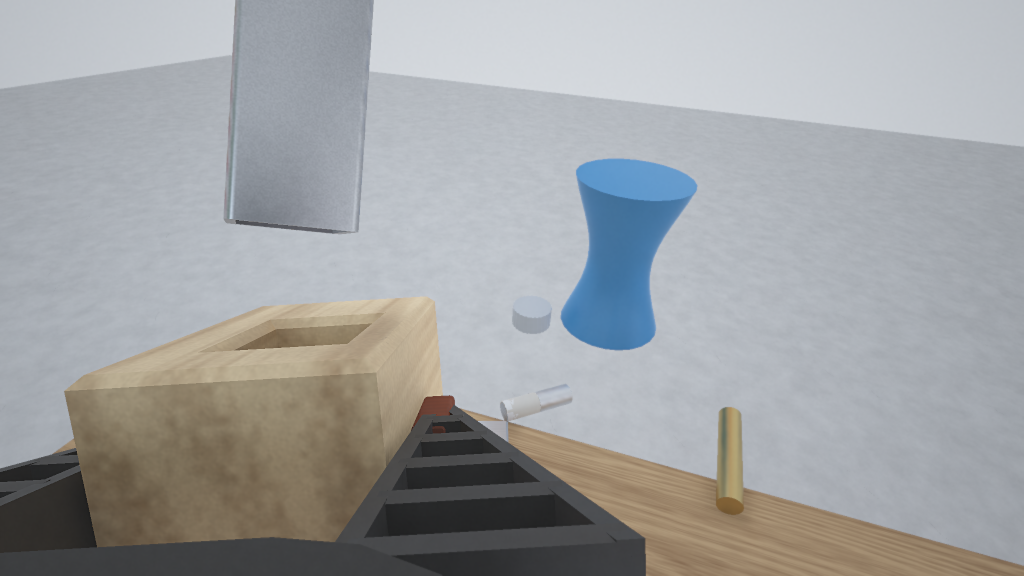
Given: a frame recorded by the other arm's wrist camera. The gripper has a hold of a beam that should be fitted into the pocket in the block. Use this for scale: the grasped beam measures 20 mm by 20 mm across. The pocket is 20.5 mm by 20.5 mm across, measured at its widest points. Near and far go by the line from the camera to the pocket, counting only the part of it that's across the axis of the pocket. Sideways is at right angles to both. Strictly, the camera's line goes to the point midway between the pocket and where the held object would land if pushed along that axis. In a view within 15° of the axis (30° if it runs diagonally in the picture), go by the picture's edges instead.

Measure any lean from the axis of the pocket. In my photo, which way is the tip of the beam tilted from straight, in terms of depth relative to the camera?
Toward the camera
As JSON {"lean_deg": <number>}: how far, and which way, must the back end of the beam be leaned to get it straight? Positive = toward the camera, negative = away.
{"lean_deg": 2.6}
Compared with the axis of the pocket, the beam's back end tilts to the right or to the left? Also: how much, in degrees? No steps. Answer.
10.0° right
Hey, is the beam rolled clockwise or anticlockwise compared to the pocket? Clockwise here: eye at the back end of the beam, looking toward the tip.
Anticlockwise
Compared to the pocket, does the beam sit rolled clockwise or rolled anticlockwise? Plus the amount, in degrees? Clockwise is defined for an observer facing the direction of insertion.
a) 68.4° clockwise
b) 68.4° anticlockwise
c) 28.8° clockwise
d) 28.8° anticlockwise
d
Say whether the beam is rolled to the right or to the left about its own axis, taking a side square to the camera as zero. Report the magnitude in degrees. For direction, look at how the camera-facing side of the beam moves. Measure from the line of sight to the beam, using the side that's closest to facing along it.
4.6° right
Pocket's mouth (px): (303, 330)
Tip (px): (290, 227)
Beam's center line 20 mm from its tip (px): (297, 113)
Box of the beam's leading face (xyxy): [222, 218, 360, 234]
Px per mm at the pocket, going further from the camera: 1.1
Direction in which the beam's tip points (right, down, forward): [-0.08, 1.00, 0.04]
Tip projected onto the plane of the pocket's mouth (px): (303, 330)
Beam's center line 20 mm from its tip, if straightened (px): (274, 109)
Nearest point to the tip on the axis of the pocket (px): (290, 227)
